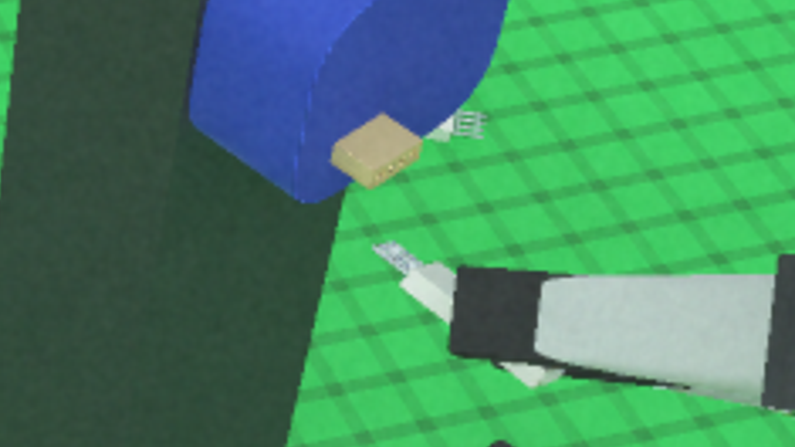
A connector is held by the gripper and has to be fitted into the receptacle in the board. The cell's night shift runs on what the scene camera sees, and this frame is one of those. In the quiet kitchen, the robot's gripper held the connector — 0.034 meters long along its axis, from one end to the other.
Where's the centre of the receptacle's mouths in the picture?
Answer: [396, 165]
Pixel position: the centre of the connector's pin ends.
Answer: [382, 244]
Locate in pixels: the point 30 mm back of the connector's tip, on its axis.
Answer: [533, 361]
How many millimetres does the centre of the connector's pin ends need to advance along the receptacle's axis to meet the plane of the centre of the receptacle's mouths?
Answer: 5.0 mm
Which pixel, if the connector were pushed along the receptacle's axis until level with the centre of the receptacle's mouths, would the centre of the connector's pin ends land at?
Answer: [358, 227]
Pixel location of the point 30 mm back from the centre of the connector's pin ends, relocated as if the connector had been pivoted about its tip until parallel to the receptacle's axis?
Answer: [532, 351]
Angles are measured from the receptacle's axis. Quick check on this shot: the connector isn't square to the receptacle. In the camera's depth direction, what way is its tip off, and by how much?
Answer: Toward the camera, 8°
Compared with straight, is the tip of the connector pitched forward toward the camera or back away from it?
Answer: The tip is pitched forward toward the camera.
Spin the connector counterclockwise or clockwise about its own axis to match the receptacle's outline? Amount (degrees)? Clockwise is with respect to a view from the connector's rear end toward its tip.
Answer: Unclear from this view: somewhere between 9° counterclockwise and 38° counterclockwise. A closer look or another angle would help.
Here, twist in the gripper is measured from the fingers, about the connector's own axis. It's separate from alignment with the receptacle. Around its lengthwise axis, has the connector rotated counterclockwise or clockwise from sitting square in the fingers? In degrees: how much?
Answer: Can't tell exactly from this view: somewhere between 11° clockwise and 18° counterclockwise. I'd look again from closer, or from another side.
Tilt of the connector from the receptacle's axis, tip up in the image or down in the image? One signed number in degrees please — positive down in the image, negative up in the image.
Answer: -2
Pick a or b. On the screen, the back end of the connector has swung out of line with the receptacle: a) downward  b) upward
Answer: a
